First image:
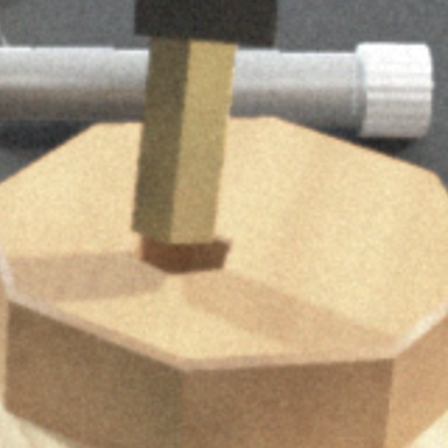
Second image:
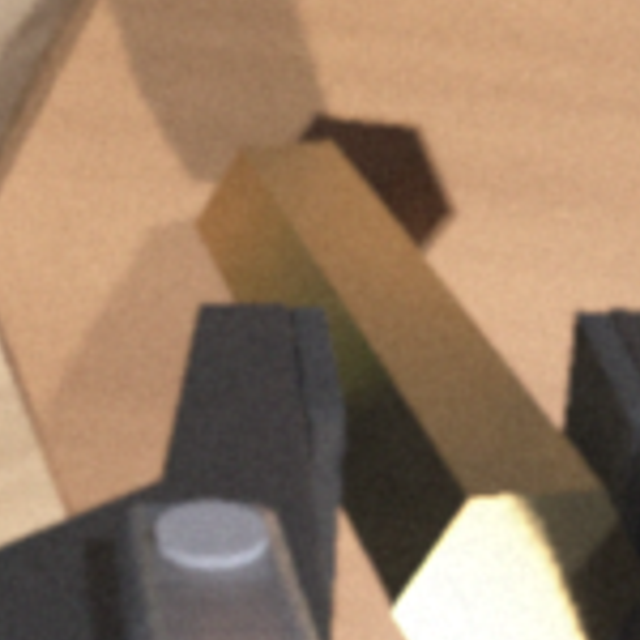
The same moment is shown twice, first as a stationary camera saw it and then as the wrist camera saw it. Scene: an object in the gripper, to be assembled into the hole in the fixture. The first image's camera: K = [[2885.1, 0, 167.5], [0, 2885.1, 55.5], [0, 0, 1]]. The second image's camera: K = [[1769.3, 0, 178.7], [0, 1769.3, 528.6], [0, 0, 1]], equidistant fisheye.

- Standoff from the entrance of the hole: 6.6 mm
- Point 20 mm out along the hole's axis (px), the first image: x=190, y=129
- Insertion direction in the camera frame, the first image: [-0.06, 0.90, 0.44]
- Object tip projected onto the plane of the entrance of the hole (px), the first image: x=171, y=267
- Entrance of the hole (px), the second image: x=355, y=203
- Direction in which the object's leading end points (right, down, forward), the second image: [-0.18, -0.51, 0.84]
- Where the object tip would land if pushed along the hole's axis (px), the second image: x=279, y=191

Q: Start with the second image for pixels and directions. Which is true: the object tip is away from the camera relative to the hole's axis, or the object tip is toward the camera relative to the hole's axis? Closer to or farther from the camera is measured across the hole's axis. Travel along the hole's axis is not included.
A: Toward
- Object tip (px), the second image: x=283, y=218

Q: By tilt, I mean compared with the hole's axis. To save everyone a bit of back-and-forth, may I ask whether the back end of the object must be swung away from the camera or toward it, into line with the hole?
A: Toward

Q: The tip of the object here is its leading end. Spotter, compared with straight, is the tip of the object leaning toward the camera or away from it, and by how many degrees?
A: Toward the camera, 4°

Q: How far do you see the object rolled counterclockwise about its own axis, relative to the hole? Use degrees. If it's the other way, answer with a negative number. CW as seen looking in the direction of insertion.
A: 5
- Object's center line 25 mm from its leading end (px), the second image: x=375, y=359
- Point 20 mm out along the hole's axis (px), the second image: x=381, y=298
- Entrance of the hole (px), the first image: x=181, y=248
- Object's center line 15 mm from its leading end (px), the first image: x=184, y=131

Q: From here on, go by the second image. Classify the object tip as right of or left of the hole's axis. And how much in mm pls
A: 5.7 mm left
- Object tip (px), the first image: x=173, y=228

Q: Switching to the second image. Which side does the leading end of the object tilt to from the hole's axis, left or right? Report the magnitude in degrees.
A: 10° left

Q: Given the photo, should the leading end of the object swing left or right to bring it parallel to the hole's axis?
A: Right

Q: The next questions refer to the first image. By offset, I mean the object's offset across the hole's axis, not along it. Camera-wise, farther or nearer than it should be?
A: Nearer

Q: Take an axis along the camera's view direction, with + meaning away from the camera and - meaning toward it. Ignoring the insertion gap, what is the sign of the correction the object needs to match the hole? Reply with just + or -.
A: +
